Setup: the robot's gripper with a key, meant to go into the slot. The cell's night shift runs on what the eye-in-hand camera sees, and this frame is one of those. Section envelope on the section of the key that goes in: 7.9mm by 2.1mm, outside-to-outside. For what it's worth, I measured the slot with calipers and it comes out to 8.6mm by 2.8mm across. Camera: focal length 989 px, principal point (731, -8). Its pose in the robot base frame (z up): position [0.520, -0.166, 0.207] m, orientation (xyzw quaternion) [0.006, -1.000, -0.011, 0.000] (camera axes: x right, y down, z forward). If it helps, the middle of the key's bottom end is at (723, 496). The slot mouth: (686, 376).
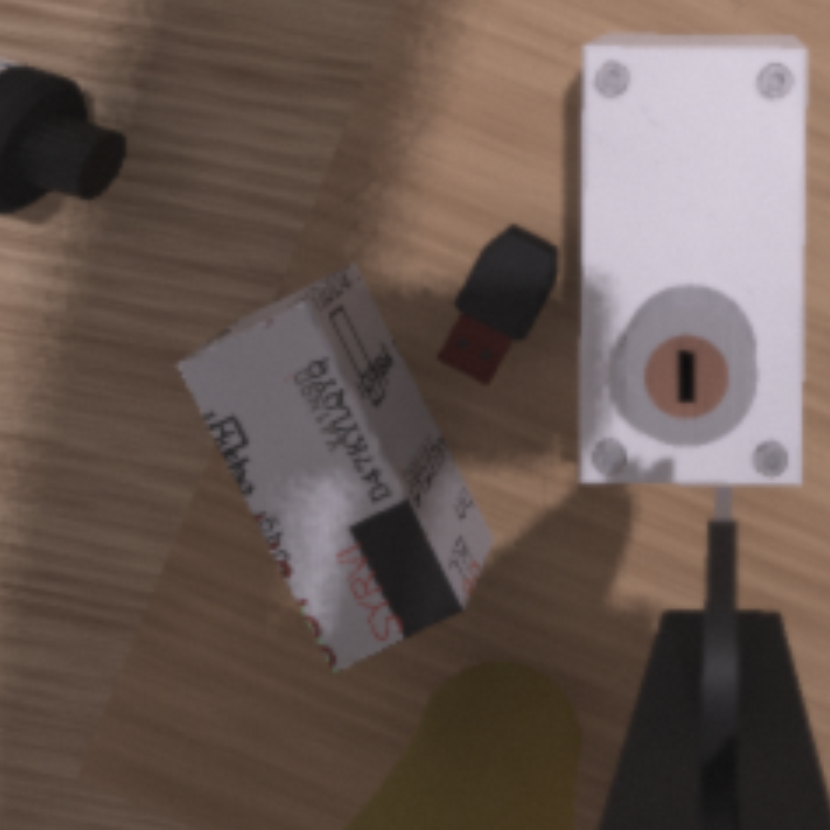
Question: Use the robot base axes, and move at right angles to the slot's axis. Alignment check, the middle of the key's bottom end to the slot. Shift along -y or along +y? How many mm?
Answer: -y, 4.8 mm
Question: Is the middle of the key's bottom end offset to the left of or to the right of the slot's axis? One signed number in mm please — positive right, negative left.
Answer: 6.5
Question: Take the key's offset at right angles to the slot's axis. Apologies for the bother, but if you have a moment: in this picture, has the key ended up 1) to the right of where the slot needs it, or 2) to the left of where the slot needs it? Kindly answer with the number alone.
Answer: 1
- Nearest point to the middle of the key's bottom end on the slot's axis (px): (677, 460)
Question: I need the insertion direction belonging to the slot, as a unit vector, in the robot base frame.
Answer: [0.00, 0.00, -1.00]
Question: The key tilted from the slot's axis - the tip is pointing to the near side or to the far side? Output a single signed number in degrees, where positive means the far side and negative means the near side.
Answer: 0
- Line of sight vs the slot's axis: 23°
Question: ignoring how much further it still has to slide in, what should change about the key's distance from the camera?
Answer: make it closer
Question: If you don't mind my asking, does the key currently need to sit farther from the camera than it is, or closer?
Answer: closer
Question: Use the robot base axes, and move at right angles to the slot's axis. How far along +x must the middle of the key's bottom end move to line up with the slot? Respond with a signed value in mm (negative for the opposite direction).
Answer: 6.3
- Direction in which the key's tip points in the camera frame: [0.00, -0.02, 1.00]
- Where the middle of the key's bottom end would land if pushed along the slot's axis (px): (724, 406)
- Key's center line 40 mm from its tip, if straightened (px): (720, 718)
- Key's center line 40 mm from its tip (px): (720, 717)
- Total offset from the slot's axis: 7.9 mm
